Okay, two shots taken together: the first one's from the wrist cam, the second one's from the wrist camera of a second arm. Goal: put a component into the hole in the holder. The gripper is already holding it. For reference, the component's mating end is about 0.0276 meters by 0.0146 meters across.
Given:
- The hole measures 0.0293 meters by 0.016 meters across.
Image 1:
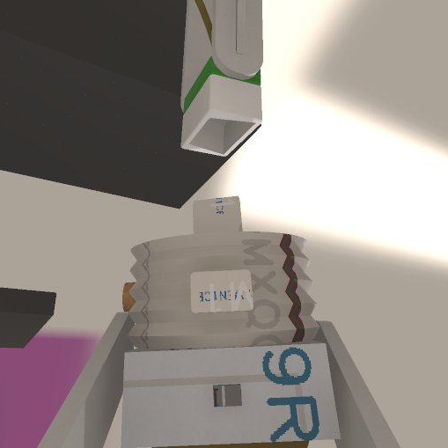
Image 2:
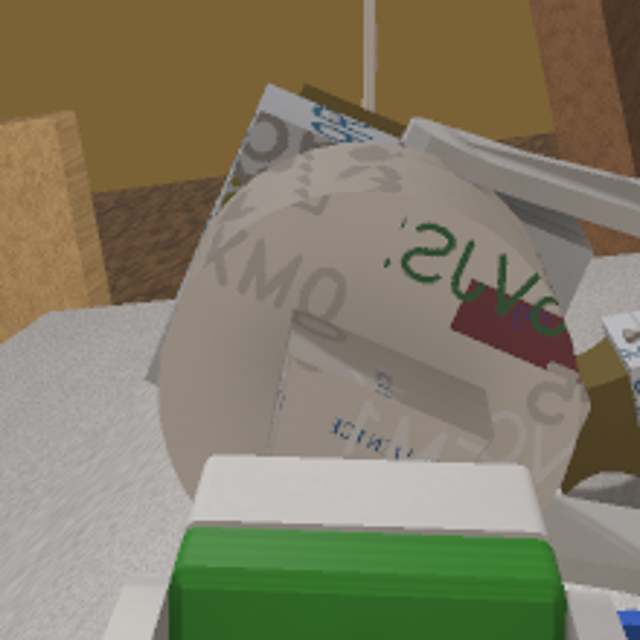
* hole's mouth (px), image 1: (218, 135)
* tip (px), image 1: (216, 207)
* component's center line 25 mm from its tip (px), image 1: (220, 287)
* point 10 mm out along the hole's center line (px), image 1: (218, 160)
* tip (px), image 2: (368, 449)
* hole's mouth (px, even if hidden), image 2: (366, 557)
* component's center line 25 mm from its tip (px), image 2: (367, 359)
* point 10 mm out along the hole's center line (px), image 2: (367, 511)
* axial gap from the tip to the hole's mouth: 27.3 mm
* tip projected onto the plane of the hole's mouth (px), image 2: (367, 561)
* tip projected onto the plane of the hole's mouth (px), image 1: (218, 135)
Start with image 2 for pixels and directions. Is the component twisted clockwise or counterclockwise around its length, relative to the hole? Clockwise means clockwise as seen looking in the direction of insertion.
counterclockwise
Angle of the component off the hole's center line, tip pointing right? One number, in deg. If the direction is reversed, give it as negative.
+0.7
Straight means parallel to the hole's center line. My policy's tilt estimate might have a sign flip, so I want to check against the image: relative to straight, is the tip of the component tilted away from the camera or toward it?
The tip is tilted away from the camera.
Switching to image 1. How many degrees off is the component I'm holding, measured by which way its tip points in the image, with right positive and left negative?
-4.8°
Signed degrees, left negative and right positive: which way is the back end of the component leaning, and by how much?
+4.8°
